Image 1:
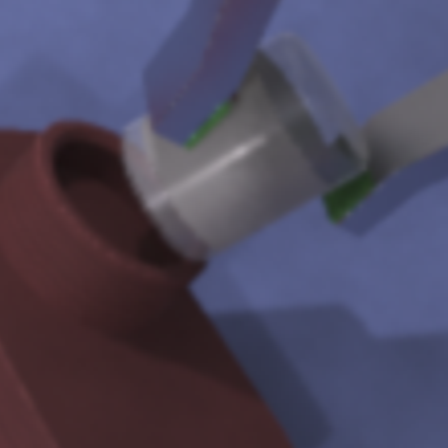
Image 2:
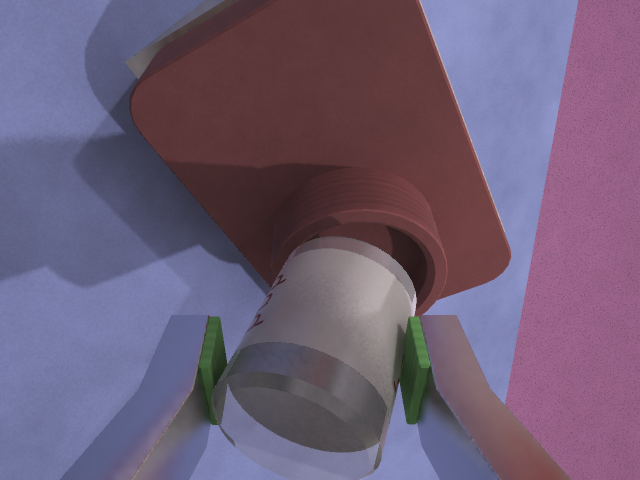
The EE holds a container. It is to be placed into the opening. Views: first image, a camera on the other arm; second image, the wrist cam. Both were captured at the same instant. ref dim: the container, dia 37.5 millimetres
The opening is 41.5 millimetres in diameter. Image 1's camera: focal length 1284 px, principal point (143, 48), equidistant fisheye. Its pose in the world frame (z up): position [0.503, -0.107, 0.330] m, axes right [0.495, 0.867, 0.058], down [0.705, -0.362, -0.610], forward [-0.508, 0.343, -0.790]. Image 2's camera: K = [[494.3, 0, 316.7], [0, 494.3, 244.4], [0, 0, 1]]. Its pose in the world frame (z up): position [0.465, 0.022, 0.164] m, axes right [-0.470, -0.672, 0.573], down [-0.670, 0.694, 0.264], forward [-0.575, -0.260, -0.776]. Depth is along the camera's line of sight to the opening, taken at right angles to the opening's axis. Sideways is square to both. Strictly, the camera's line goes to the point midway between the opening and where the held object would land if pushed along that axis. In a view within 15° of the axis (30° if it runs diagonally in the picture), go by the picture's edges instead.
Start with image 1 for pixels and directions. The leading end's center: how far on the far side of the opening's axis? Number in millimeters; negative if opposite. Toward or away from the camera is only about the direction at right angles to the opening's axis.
-3.1
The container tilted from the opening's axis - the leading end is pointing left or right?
left
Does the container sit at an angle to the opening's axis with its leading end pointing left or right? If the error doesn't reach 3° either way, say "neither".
left
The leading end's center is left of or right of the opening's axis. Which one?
right
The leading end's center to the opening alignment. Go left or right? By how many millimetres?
left, 6.1 mm
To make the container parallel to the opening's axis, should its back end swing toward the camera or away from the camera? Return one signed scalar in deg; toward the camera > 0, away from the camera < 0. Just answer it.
9
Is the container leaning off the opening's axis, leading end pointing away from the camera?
no
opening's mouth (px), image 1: (127, 197)
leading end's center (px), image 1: (161, 196)
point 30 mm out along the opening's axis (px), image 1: (202, 114)
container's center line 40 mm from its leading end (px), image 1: (303, 113)
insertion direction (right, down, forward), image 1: [-0.60, 0.70, 0.39]
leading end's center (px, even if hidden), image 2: (349, 287)
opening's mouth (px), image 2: (358, 281)
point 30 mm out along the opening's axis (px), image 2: (367, 365)
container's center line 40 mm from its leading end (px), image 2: (302, 408)
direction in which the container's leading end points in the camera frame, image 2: [0.31, -0.59, 0.74]
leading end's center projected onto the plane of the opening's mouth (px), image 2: (347, 267)
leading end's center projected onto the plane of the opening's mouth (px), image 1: (141, 218)
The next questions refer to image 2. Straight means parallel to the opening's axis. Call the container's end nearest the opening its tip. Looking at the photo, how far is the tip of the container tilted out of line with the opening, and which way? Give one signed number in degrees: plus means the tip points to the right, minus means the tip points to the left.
18°
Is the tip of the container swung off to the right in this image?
Yes.
